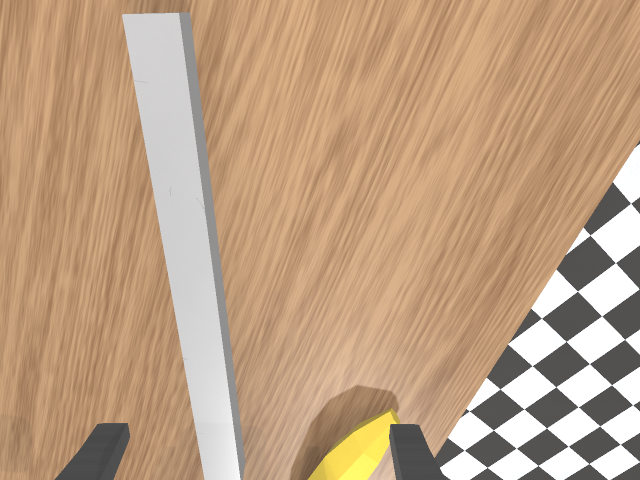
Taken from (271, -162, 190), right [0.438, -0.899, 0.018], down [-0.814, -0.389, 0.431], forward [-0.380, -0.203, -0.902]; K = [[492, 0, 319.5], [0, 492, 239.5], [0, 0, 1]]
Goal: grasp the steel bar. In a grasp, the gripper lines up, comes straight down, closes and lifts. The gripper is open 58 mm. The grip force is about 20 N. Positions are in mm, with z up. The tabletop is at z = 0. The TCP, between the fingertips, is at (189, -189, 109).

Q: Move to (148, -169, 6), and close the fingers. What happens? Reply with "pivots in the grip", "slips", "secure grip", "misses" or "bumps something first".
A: secure grip
